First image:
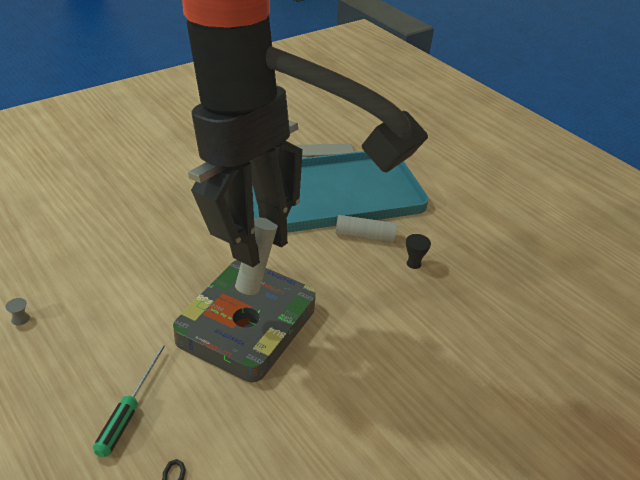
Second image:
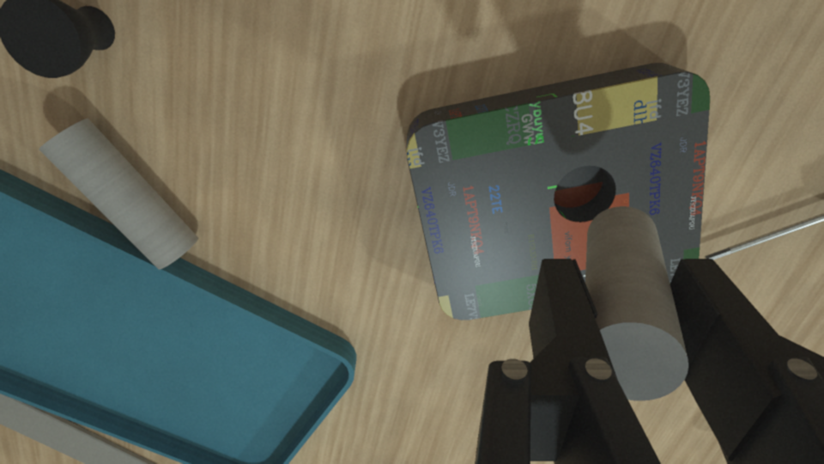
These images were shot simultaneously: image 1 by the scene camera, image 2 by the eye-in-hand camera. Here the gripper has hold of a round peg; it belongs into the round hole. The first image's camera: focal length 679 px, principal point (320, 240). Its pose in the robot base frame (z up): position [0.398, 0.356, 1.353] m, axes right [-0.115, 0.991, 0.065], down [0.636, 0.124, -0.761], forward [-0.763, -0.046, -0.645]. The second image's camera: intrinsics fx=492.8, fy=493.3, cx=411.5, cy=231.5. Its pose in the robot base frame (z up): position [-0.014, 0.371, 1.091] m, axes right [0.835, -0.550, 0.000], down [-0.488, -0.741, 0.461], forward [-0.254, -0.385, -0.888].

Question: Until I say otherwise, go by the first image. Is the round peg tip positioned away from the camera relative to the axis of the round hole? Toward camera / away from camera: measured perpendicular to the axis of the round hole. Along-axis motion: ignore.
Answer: no

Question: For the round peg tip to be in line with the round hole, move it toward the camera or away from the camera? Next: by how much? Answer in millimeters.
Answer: away, 1.0 mm

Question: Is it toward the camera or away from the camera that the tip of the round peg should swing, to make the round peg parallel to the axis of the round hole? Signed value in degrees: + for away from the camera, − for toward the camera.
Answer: 13

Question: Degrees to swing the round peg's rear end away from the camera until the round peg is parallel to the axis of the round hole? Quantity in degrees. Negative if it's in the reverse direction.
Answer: -13

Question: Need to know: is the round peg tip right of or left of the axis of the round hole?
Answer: right

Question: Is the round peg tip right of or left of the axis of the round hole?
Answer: right

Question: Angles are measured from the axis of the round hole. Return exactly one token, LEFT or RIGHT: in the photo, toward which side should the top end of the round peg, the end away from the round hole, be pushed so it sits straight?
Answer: LEFT

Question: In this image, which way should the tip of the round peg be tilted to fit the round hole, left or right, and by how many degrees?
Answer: Right, 14 degrees
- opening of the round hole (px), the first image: (246, 317)
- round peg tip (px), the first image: (247, 288)
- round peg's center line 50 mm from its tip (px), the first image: (261, 235)
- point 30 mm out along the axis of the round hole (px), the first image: (245, 292)
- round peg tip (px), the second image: (621, 236)
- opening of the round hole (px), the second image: (584, 194)
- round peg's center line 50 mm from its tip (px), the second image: (630, 331)
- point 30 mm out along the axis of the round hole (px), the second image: (613, 230)
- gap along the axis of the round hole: 36.4 mm
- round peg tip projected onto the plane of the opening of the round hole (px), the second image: (585, 191)
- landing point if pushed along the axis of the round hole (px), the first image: (247, 318)
